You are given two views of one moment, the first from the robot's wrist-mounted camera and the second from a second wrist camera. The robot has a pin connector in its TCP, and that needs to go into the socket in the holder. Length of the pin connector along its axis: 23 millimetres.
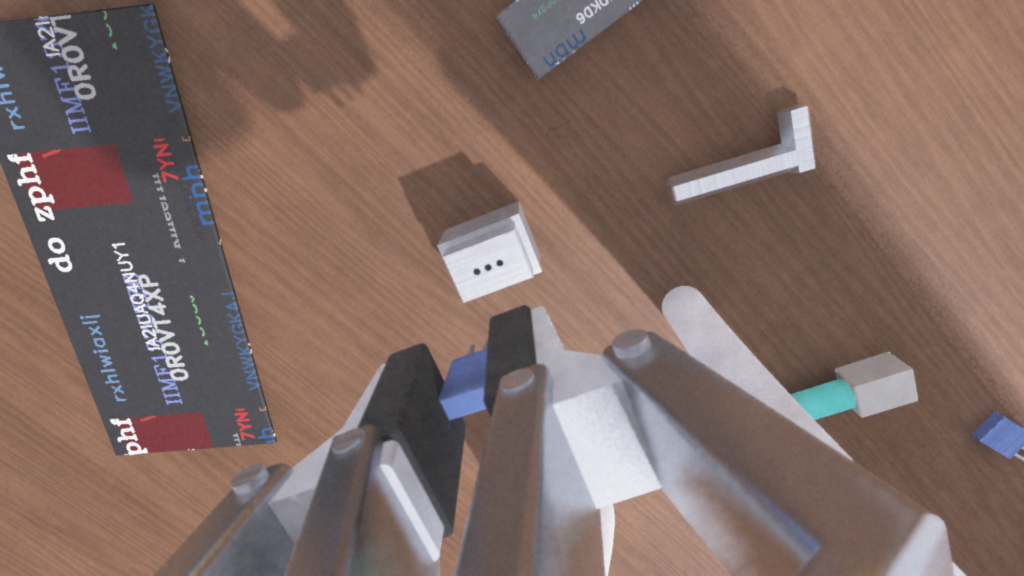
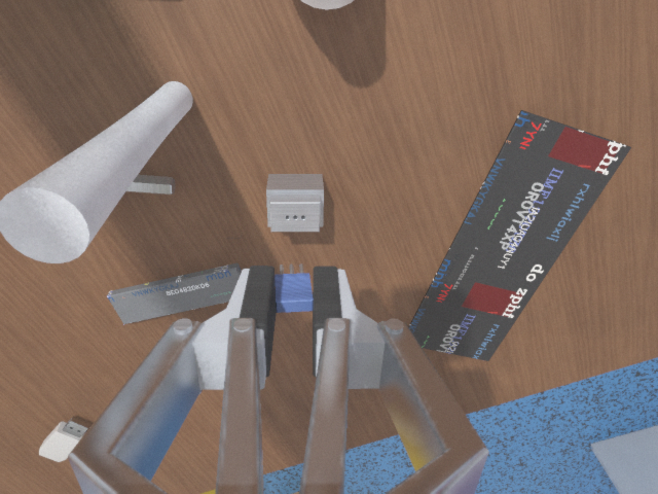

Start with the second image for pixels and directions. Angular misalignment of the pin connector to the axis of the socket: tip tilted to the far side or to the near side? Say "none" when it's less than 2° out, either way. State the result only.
none
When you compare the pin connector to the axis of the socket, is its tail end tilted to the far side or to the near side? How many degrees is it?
0.1° to the far side
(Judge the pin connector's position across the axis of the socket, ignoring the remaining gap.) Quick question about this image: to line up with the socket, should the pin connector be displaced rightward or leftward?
It should be displaced rightward.
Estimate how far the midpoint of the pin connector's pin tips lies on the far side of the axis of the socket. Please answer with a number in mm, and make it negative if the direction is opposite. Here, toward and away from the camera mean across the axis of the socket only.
-3.3
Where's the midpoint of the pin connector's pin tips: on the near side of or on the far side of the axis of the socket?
Near side
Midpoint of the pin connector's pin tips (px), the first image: [487, 342]
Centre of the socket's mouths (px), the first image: [488, 267]
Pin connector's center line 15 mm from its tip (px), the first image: [479, 377]
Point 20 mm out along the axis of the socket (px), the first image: [483, 292]
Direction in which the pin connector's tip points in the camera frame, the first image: [0.07, -0.35, 0.93]
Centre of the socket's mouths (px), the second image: [295, 217]
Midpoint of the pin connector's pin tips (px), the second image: [291, 265]
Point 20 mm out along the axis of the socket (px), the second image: [295, 240]
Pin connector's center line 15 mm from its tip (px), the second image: [293, 291]
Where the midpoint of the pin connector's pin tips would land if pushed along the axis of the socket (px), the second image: [292, 211]
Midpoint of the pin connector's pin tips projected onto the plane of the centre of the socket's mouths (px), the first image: [496, 276]
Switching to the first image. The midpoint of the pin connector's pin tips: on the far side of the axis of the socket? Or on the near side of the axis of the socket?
Far side
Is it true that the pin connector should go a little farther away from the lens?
No
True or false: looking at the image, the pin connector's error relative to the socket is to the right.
True
